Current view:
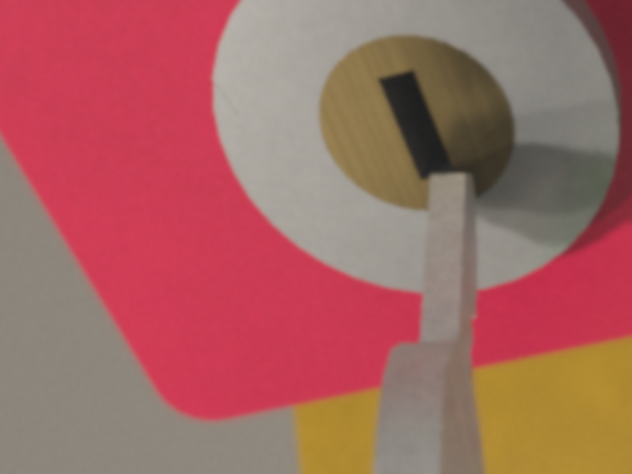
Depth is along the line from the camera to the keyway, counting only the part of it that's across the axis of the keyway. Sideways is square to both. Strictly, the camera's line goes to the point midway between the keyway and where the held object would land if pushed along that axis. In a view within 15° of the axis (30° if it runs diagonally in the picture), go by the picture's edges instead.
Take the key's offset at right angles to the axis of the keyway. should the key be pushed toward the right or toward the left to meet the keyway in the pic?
toward the left
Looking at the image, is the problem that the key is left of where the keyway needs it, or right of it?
It's right of it.
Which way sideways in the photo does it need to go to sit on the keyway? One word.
left
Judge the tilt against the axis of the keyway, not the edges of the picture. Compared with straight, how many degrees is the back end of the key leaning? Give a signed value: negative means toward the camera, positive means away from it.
+12°
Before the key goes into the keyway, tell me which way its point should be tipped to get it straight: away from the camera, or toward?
Away
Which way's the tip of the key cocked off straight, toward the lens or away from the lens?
Toward
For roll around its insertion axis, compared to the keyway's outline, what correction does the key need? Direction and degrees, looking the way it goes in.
Counterclockwise 14°
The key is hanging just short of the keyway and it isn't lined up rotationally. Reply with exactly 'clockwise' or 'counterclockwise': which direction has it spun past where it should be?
clockwise
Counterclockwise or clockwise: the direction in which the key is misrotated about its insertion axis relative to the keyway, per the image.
clockwise
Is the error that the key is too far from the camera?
Yes
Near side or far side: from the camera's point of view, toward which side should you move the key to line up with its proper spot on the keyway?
Near side
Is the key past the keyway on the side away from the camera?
Yes
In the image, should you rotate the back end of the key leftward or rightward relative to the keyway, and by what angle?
Leftward, 9°
